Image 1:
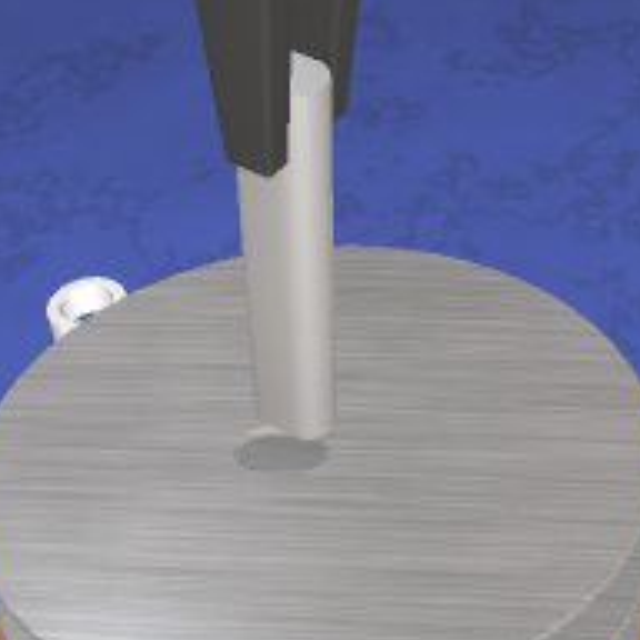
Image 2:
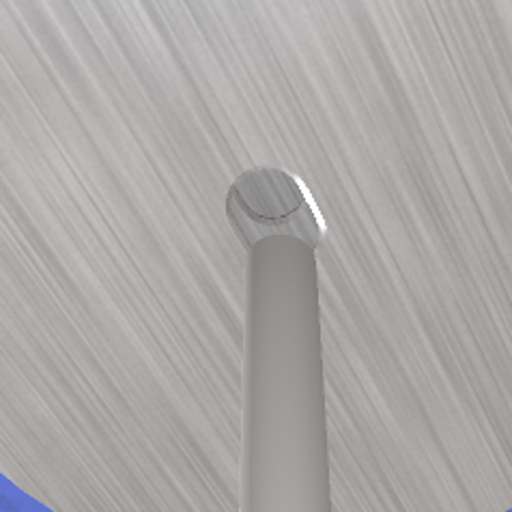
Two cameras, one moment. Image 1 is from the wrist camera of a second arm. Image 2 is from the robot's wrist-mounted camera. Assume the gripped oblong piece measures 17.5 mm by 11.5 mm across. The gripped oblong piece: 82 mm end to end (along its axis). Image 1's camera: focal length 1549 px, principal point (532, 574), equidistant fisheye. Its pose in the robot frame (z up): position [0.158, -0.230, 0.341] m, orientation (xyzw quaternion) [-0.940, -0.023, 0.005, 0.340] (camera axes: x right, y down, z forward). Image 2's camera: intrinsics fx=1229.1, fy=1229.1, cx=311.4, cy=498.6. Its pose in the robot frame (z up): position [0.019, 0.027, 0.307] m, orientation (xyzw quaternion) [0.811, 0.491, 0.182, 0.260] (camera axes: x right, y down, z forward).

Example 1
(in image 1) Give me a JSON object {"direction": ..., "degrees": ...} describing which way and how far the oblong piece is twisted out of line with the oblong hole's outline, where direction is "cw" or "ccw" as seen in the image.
{"direction": "cw", "degrees": 26.6}

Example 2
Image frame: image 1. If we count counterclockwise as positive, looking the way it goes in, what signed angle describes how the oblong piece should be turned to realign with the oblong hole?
26.6°

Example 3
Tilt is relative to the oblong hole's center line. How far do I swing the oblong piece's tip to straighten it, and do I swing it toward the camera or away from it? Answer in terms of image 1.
8.0°, toward the camera

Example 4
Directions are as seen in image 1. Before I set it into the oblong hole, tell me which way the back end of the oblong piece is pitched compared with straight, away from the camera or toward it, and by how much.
Toward the camera by 8.0°

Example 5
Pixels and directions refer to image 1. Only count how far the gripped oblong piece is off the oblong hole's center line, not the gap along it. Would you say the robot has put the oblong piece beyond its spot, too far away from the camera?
No

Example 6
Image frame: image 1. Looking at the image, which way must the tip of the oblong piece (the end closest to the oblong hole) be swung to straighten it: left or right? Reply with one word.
right

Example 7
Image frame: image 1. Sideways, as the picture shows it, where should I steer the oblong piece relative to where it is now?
Further left

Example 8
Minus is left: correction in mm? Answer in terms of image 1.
-4 mm
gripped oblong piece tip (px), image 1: (296, 411)
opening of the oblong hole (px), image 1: (281, 448)
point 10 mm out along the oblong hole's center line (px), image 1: (277, 411)
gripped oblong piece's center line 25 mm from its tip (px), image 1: (291, 321)
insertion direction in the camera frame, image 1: [-0.01, 0.70, 0.72]
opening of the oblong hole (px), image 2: (276, 220)
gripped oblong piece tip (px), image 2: (280, 281)
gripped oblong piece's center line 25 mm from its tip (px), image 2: (282, 373)
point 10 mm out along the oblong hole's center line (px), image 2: (281, 244)
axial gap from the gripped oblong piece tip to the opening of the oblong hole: 12 mm
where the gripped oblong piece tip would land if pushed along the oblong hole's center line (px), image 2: (274, 250)
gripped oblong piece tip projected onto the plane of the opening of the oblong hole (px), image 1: (301, 458)
